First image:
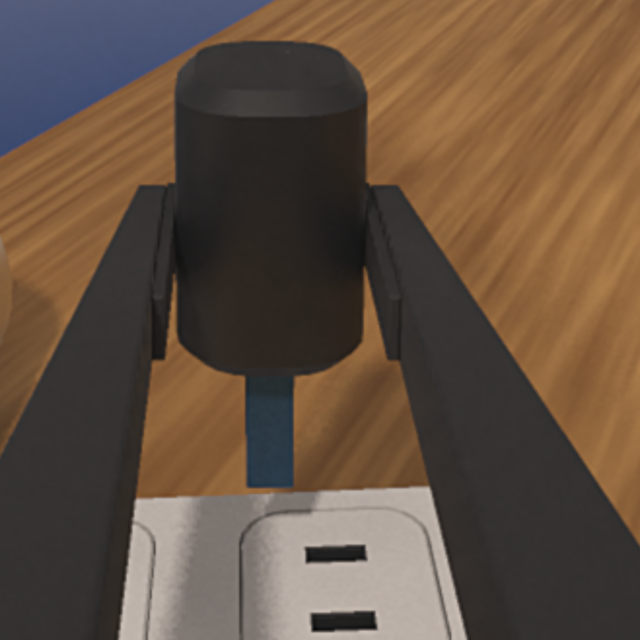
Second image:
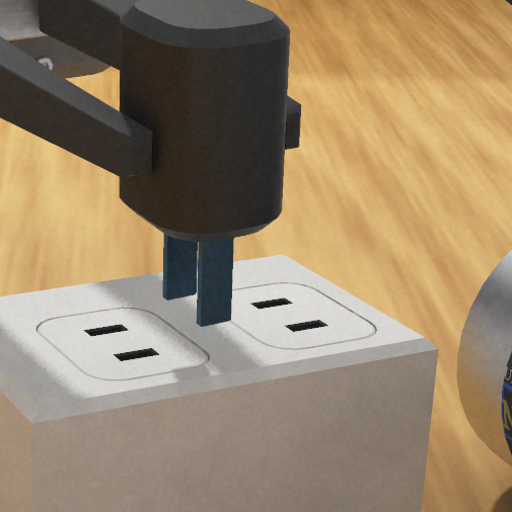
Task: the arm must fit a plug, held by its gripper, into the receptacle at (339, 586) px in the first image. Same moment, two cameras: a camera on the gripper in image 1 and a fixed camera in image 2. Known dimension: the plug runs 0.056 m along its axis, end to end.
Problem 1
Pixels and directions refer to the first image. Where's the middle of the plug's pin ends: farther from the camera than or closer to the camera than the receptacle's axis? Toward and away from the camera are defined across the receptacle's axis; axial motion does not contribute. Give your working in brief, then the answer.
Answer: The first image: leading end at [268, 459], receptacle at [339, 586]
The second image: leading end at [196, 310], receptacle at [121, 342]
Let g be the gap along the axis, d the offset away from the first image's camera, and s the offset to the right in the first image
s ≈ -8.8 mm
In the first image it looks 15.7 mm out along the axis: 0.79 g + 0.62 d + 0.02 s = 15.7
In the second image it looks 6.4 mm out along the axis: 0.92 g - 0.35 d - 0.17 s = 6.4
Solving: g = 10.2 mm, d = 12.7 mm
=> Farther
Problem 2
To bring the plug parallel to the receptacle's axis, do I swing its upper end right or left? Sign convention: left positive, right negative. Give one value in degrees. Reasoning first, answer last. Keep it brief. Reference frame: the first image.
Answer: Leading end at [268, 459]
50 mm back along its center line: [269, 109]
If it were straight, that would be at [252, 114]
The difference has a component of 17.8 px right
At about 7.66 px/mm, that's 17.8 / 7.66 = 2.3 mm
Its upper end leans asin(2.3 / 50) = 3° that way, so its leading end points left
=> 3
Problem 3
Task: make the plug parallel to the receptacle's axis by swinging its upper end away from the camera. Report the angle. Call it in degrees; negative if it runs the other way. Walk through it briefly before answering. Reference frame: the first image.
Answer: If it were straight, the plug would be seen about 57° from end-on
It's seen about 59° from end-on
Its upper end leans 59 - 57 = 2° farther from the camera, so its leading end points closer to the camera
=> -2
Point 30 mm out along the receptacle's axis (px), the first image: [332, 375]
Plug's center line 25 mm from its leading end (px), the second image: [199, 182]
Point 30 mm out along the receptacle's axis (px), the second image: [126, 192]
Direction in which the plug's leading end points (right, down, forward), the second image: [0.02, 0.92, 0.38]
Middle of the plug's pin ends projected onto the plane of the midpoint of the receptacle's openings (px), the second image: [193, 360]
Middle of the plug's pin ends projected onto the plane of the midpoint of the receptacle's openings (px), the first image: [271, 525]
